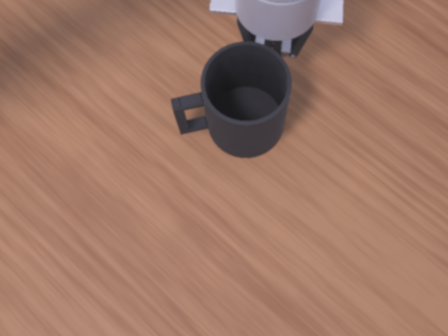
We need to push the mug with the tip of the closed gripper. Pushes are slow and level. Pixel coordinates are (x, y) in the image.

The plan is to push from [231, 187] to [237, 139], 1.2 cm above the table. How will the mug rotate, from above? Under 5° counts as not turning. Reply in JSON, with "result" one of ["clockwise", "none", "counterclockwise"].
{"result": "none"}
